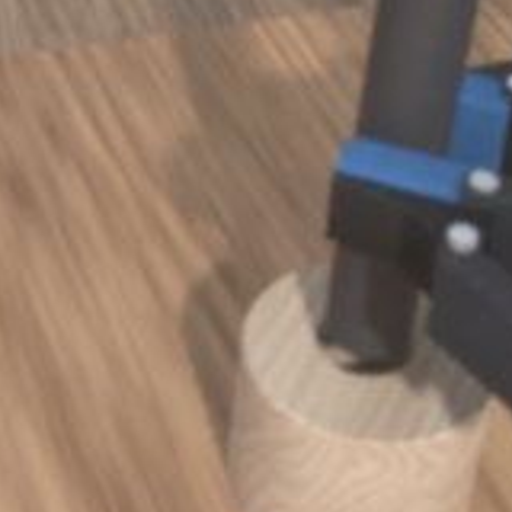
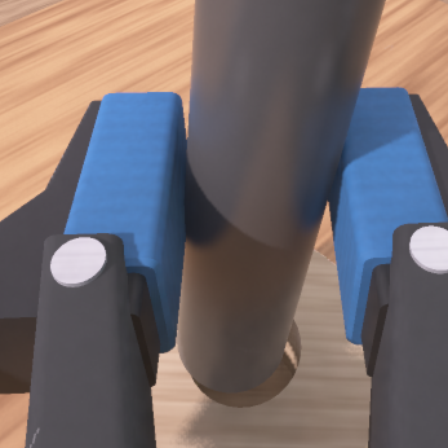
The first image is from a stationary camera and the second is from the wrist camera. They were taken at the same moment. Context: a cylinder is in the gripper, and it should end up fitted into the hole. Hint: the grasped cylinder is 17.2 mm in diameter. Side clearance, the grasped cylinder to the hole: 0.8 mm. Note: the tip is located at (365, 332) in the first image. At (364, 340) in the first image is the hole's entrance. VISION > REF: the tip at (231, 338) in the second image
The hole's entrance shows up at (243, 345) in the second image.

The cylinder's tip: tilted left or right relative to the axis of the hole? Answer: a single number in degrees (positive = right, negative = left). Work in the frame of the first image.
-1

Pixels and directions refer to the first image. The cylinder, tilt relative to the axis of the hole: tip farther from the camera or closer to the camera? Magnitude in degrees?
7° closer

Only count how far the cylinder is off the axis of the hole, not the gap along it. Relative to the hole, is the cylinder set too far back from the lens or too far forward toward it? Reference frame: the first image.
Too far forward toward the lens, 2 mm.

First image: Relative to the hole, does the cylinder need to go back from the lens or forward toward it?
Back from the lens, 2 mm.
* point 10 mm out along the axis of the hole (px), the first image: (370, 300)
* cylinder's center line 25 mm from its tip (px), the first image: (387, 219)
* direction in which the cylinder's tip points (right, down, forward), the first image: [-0.12, 0.91, 0.39]
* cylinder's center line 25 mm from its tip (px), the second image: (246, 247)
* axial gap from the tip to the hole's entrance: 4 mm
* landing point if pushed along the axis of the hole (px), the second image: (232, 348)
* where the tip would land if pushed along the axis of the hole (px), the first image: (363, 347)
